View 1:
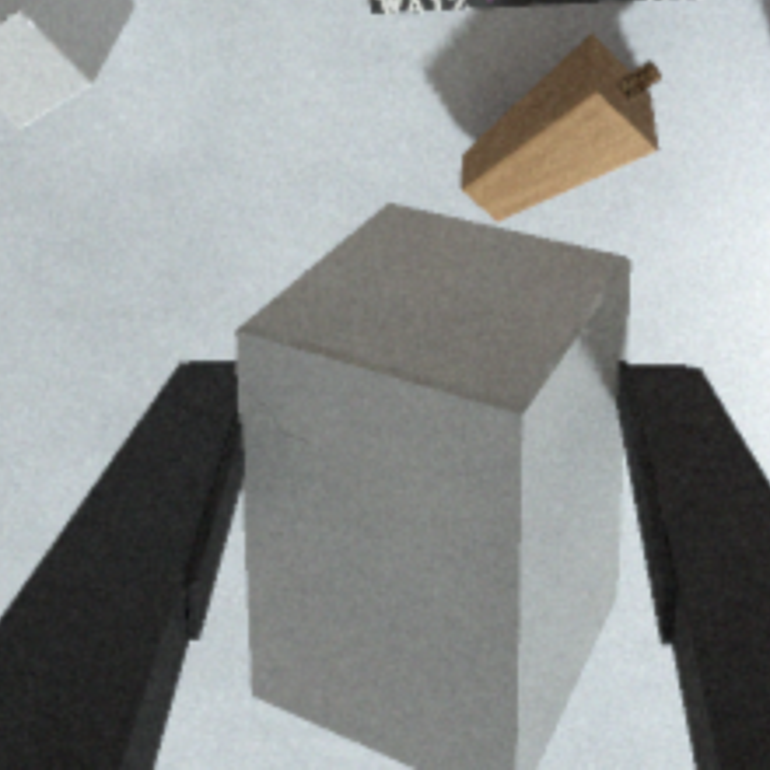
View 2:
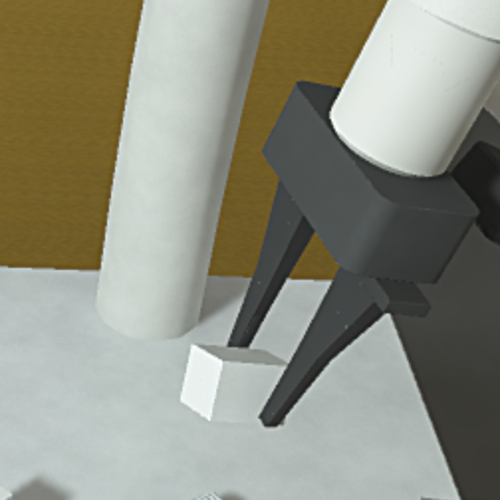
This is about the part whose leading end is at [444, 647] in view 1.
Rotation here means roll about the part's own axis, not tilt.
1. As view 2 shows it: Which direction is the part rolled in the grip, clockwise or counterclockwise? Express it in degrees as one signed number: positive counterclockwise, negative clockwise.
25
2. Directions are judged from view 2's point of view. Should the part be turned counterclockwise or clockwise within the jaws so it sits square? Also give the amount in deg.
25° clockwise
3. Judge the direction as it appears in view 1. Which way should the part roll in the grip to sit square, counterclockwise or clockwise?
counterclockwise
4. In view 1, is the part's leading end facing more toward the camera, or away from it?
away
